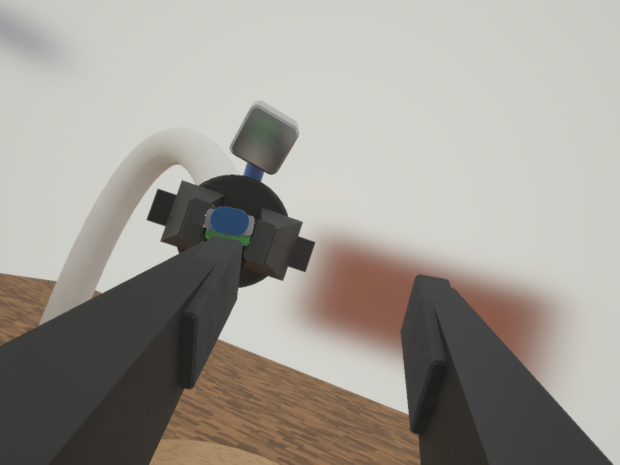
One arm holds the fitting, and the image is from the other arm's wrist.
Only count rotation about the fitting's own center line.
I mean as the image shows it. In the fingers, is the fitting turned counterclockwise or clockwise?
counterclockwise
